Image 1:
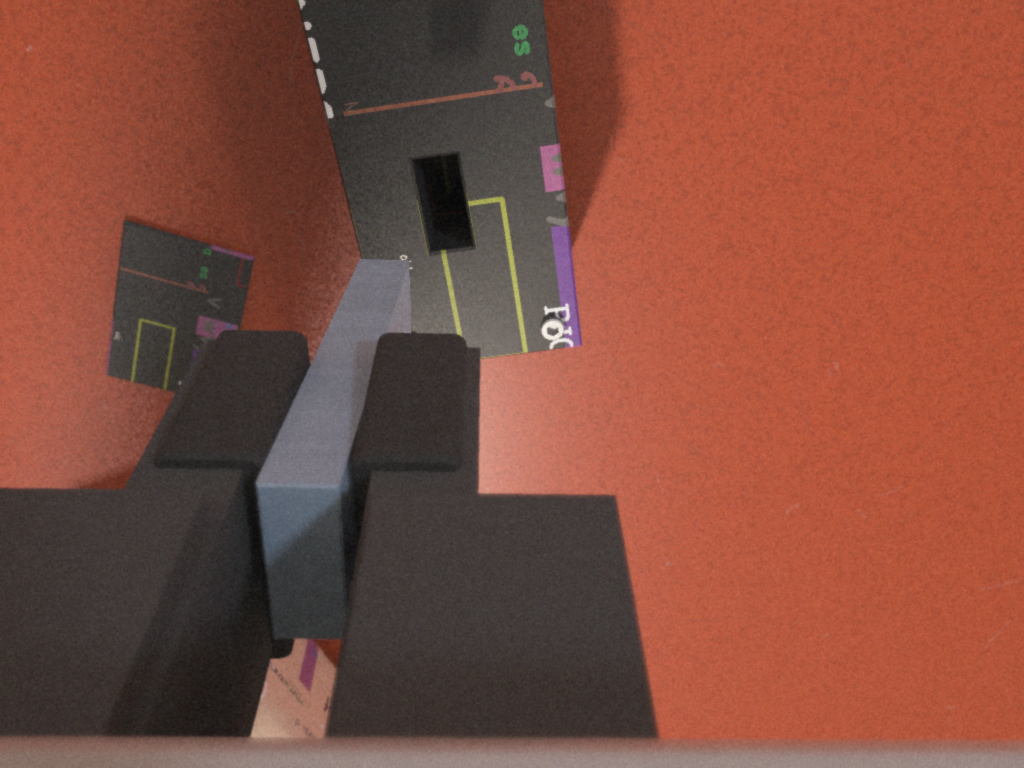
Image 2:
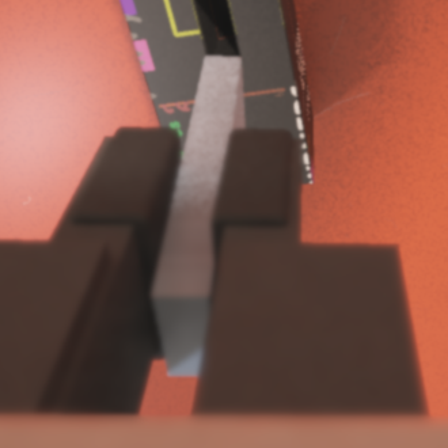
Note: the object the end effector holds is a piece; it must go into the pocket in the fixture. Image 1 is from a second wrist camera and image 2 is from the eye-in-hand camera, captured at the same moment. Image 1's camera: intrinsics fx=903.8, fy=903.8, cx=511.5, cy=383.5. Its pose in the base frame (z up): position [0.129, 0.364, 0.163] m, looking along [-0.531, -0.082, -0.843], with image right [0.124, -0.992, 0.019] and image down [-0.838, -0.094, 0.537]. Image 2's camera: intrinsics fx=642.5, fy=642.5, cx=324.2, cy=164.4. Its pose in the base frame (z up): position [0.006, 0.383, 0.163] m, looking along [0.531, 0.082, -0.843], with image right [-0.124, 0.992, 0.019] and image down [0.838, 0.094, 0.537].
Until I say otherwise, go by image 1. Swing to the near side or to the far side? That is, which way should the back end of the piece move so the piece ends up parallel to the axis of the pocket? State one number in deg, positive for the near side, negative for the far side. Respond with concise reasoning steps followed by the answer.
If it were straight, the piece would be seen about 29° from end-on
It's seen about 23° from end-on
Its back end leans 29 - 23 = 6° to the near side, so its leading end points to the far side
Answer: -6

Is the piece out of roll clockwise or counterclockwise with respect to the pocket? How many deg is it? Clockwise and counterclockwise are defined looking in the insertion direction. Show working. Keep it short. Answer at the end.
Across its leading end, its midline runs from (362, 313) to (410, 314)
Matched to the pocket, that would run from (363, 317) to (410, 311)
So it's rolled about 10° clockwise
Answer: 10° clockwise

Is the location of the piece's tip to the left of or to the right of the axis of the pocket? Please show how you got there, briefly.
Leading end at (386, 314), pocket at (443, 205)
Gap along the axis ≈ 39.1 mm
Pushed straight in, it lands at (407, 213)
Its miss has a component of 33.8 px left
Scale that way ≈ 5.52 px/mm
Offset = 33.8 / 5.52 = 6.1 mm
Answer: Left

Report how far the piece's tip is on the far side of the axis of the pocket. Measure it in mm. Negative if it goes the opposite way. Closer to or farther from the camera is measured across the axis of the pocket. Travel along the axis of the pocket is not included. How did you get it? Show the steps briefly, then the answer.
Image 1: leading end at (386, 314), pocket at (443, 205)
Image 2: leading end at (226, 93), pocket at (217, 30)
Let g be the gap along the axis, d the offset away from image 1's camera, and s the offset to the right in image 1
s ≈ -6.1 mm
In image 1 it looks 16.7 mm out along the axis: 0.37 g + 0.93 d + 0.05 s = 16.7
In image 2 it looks 11.1 mm out along the axis: 0.38 g - 0.91 d + 0.17 s = 11.1
Solving: g = 38.8 mm, d = 2.9 mm
Answer: 2.9

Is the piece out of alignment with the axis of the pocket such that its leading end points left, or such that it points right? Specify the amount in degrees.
2° right

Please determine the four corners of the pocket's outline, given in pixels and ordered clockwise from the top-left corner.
(411, 160), (457, 154), (473, 247), (430, 253)

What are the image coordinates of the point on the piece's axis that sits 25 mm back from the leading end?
(361, 390)

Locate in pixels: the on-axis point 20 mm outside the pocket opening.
(437, 250)

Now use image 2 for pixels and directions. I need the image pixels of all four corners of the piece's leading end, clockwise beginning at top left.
(205, 55), (241, 56), (245, 127), (211, 126)

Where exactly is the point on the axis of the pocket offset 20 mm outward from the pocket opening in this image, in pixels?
(206, 62)

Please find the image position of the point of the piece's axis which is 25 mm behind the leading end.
(213, 171)

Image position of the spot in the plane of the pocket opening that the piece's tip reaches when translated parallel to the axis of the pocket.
(243, 24)

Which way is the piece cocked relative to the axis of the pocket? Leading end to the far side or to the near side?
Near side

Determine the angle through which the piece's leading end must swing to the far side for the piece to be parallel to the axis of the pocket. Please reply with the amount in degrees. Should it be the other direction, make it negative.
6

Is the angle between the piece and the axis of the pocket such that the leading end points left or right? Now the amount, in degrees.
3° left

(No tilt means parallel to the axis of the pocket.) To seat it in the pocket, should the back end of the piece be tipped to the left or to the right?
left
